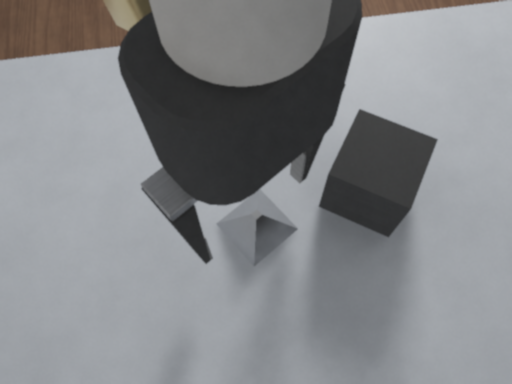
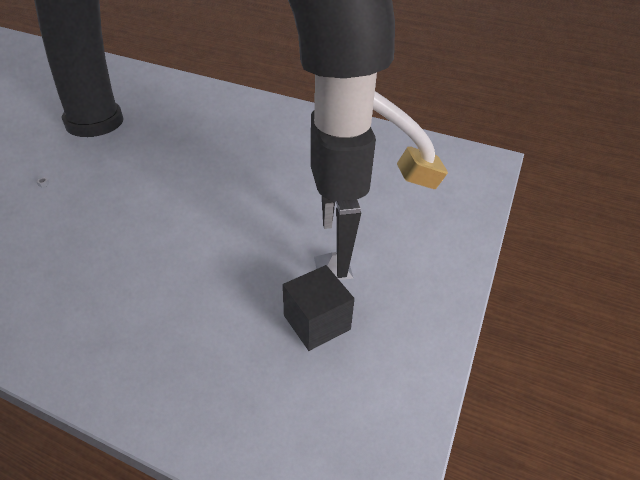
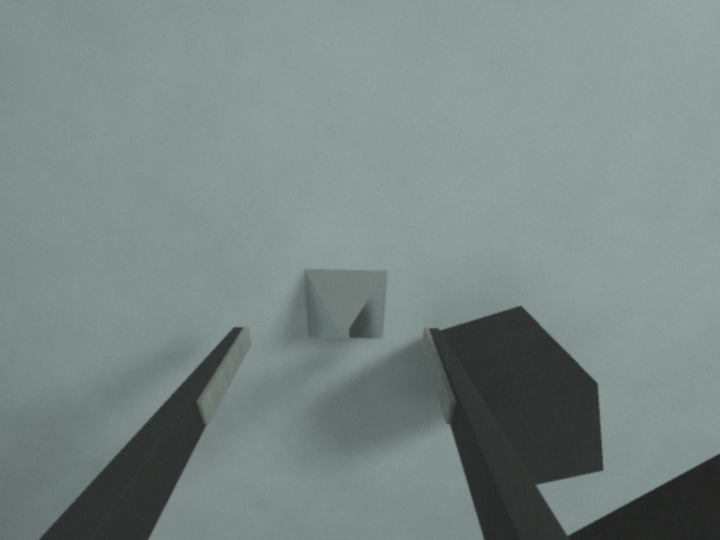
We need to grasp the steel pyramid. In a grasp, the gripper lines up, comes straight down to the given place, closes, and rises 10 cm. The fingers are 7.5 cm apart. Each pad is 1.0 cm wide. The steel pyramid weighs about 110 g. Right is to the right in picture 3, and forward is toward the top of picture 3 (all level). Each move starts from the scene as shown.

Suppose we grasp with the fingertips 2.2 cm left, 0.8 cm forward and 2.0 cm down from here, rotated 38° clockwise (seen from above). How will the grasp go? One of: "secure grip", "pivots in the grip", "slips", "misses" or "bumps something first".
bumps something first

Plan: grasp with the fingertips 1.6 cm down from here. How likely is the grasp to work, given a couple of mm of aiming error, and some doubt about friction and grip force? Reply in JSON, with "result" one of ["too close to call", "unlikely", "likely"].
{"result": "unlikely"}

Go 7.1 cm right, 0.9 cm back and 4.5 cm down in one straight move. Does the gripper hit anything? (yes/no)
yes
